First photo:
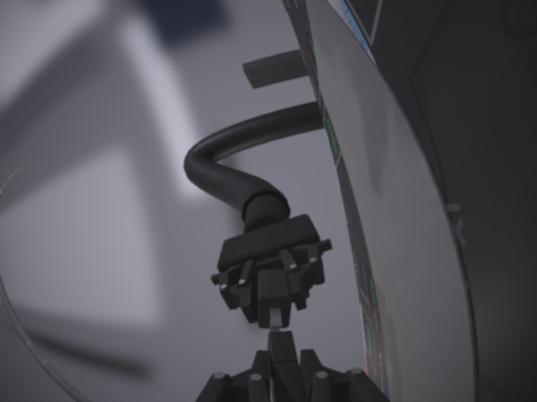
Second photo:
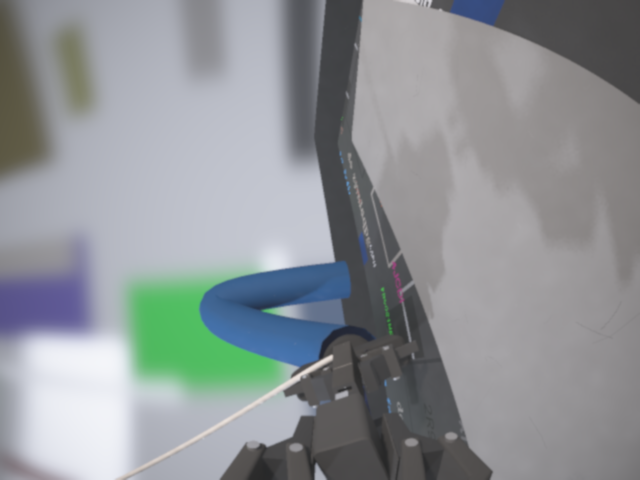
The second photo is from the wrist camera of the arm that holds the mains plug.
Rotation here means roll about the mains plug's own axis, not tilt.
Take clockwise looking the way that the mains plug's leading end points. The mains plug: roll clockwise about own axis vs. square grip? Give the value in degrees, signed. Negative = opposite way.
-21

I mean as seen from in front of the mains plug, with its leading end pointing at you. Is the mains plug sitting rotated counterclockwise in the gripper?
No

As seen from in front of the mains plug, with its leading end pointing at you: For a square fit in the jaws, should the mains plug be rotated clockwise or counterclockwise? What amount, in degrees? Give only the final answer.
21° counterclockwise
